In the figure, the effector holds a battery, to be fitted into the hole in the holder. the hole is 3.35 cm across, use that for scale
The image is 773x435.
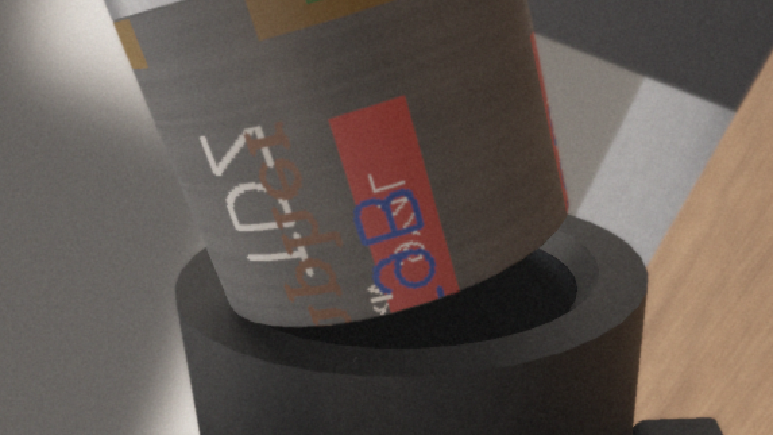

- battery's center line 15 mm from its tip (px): [349, 87]
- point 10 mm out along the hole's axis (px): [409, 167]

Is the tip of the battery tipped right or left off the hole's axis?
right

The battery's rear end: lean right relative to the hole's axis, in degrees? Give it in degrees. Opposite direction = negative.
-14

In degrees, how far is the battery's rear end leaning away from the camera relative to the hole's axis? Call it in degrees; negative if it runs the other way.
1

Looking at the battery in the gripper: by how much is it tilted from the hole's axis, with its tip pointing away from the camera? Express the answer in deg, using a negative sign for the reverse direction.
-1
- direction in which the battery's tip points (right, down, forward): [0.26, 0.86, 0.45]
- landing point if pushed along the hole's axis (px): [399, 283]
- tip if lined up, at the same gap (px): [411, 228]

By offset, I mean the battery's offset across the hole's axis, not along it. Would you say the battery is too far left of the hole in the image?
Yes
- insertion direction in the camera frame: [0.01, 0.88, 0.47]
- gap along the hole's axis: 3.9 mm
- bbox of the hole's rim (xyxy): [246, 212, 578, 337]

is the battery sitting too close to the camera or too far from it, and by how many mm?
too close to the camera, 4.7 mm

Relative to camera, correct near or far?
Far
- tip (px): [397, 245]
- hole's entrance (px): [412, 264]
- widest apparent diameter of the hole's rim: 332 px
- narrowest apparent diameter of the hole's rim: 125 px
